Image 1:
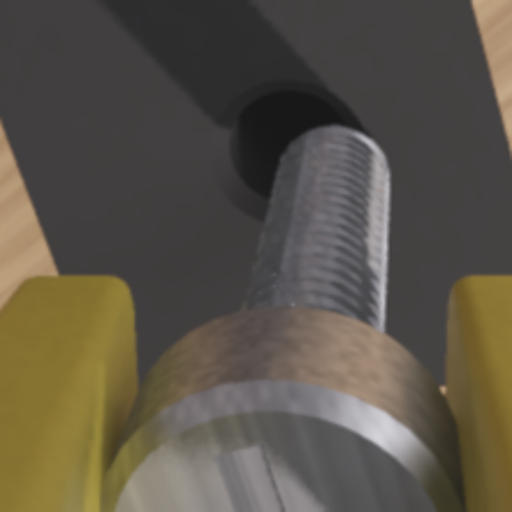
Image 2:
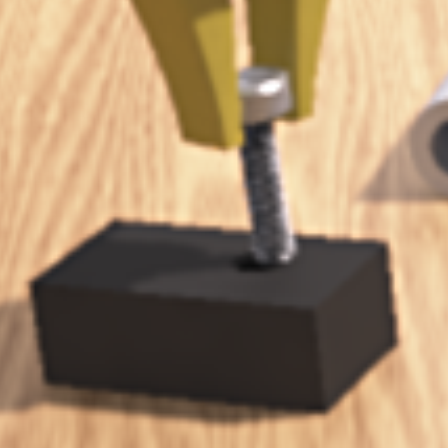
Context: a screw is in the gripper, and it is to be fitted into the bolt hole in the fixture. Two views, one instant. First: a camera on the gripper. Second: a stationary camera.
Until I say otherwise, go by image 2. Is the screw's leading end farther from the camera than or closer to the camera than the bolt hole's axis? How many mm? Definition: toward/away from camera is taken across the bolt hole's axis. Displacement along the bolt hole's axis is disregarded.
farther, 1.6 mm
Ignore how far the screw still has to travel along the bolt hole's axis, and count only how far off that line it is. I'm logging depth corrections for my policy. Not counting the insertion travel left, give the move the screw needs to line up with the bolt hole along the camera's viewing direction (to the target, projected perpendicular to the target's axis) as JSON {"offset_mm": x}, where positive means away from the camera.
{"offset_mm": -1.6}
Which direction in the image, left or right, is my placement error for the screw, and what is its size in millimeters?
Right, 4.0 mm
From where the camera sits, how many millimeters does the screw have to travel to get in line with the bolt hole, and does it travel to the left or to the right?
4.0 mm, to the left
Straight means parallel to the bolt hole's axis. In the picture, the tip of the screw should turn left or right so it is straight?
left
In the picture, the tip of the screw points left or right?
right
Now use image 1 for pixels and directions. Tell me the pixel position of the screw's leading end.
[334, 175]
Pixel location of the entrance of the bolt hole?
[289, 154]
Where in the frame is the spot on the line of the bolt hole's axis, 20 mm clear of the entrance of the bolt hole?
[270, 275]
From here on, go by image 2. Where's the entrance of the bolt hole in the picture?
[258, 261]
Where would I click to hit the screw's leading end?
[275, 255]
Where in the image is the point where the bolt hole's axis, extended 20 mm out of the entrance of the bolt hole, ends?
[249, 183]
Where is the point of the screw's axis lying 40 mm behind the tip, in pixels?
[249, 99]
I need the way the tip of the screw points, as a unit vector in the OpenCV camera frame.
[0.12, 0.88, 0.46]
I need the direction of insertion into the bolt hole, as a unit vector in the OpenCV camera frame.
[0.08, 0.89, 0.45]
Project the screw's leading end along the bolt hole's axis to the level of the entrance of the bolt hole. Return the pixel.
[275, 257]
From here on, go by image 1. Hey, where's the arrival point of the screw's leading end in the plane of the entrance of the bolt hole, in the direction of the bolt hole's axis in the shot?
[334, 173]
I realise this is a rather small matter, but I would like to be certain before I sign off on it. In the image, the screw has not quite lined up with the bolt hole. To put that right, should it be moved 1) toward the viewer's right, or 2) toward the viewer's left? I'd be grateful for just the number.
2
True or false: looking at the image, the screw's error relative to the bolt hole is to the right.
True
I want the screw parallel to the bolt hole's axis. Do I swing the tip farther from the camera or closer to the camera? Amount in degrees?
closer, 1°
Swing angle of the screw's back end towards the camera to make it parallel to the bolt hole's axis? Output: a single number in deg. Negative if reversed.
-1
